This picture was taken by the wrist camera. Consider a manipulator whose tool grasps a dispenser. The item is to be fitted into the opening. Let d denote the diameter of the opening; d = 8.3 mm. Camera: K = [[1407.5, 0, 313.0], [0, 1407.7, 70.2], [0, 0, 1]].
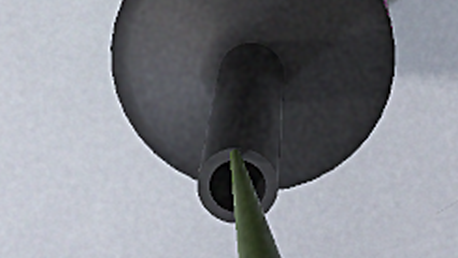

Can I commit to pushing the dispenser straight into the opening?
No. Swing the dispenser's tail end 8° to the left, pivoting on its leading end. Move the dispenser 0.9 mm to the right and 5.0 mm away from the viewer. Then push it straight in.
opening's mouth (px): [237, 186]
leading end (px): [235, 154]
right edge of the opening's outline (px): [265, 189]
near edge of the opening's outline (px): [241, 159]
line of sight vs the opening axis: 22°
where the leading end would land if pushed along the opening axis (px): [235, 153]
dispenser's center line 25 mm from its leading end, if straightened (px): [225, 223]
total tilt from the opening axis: 8°
